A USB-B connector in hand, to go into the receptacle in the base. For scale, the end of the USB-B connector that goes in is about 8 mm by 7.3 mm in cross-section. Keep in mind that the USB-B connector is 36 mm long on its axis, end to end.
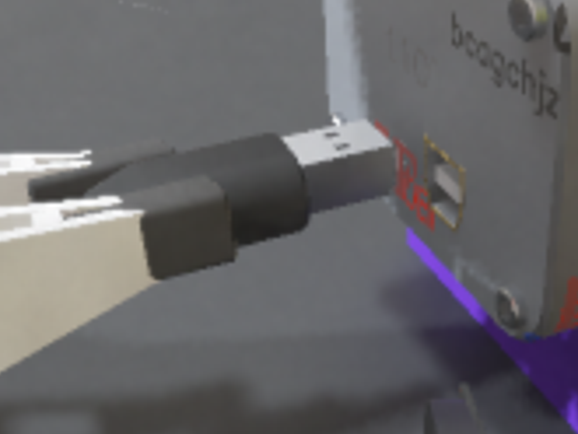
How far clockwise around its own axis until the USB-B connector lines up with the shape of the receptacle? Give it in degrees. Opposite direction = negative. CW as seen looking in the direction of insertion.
1.9
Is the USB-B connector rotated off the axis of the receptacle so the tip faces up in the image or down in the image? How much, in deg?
0.0°
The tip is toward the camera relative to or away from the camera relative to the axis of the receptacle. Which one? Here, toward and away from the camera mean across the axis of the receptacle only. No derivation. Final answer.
Away
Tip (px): [381, 158]
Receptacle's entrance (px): [443, 186]
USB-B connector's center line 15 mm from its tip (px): [265, 185]
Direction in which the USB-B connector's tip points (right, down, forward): [0.92, -0.24, 0.32]
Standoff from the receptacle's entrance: 3.3 mm
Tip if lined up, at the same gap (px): [417, 193]
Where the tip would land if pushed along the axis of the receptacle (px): [406, 152]
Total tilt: 0.0°
